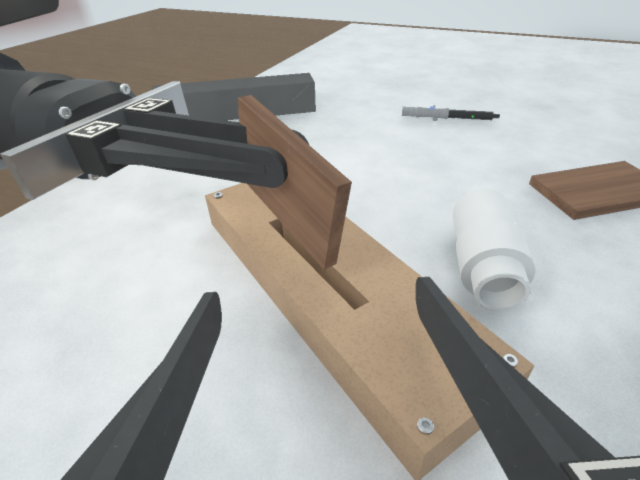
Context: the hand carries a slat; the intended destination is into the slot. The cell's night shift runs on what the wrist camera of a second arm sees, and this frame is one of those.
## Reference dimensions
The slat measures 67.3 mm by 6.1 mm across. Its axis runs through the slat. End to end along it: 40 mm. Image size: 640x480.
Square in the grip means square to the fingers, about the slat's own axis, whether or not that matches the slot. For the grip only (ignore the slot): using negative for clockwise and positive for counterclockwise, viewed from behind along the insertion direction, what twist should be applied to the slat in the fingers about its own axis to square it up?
27.3°
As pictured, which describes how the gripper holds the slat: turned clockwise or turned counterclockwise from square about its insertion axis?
It's held turned clockwise from square.
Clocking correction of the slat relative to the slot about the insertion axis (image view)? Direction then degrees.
CW 1.8 deg
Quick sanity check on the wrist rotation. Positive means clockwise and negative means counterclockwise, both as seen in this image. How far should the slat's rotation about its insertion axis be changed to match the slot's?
1.8°
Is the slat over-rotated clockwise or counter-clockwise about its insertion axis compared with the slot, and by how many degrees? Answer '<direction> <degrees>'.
counter-clockwise 1.8
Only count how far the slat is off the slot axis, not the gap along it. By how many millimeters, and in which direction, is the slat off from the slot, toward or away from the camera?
11 mm away from the camera
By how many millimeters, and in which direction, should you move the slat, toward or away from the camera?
11 mm toward the camera
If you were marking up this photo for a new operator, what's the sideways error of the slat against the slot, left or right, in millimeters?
Left, 11 mm
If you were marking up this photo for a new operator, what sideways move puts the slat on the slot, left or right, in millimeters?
Right, 11 mm
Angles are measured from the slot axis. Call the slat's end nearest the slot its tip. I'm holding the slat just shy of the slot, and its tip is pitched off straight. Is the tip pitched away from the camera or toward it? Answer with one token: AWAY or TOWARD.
AWAY
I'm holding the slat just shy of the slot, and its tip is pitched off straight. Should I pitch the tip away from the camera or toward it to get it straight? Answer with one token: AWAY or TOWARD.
TOWARD
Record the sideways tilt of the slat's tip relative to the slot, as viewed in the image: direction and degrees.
Left, 6.8°
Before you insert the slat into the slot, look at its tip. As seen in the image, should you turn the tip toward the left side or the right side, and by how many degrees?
The right side, 6.8 degrees
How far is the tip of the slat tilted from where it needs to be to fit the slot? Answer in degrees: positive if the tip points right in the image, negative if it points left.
-6.8°
